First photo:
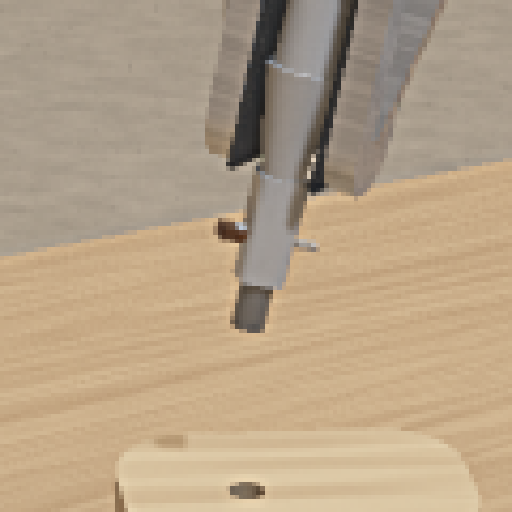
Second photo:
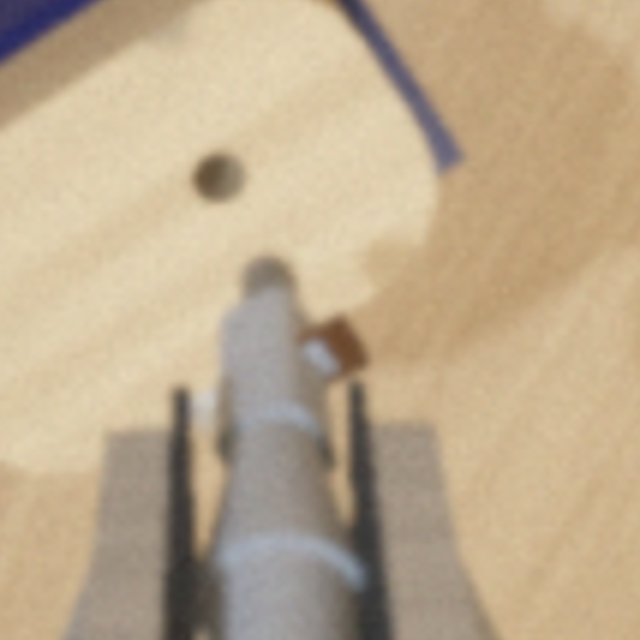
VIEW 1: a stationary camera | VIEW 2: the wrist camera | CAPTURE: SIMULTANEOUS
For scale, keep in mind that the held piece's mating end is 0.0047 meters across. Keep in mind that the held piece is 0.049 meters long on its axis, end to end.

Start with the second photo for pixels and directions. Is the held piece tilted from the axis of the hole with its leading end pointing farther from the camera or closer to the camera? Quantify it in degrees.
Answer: 10° closer
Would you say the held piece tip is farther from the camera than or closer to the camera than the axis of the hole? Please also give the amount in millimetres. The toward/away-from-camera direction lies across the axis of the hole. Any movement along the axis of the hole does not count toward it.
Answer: 1 mm farther
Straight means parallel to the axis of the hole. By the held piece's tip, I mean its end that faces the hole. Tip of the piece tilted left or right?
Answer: Right
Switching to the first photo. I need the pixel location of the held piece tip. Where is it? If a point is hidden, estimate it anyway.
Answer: (247, 327)
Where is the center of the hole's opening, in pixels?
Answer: (246, 490)
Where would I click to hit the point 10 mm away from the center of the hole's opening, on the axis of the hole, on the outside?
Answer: (250, 427)
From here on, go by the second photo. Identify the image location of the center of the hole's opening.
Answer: (219, 178)
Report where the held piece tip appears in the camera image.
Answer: (268, 279)
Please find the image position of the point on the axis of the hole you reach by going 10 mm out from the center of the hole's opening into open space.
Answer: (231, 213)
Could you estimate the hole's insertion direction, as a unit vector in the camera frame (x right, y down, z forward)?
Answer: [-0.08, -0.17, 0.98]
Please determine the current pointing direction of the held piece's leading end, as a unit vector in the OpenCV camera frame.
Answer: [0.02, -0.38, 0.93]
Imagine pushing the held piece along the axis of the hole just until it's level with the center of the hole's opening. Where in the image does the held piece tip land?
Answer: (234, 180)
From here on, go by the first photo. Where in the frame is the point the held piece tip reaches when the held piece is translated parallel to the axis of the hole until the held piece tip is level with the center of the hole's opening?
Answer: (238, 487)
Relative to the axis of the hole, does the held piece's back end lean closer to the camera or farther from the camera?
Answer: Farther
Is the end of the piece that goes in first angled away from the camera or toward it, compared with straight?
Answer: toward
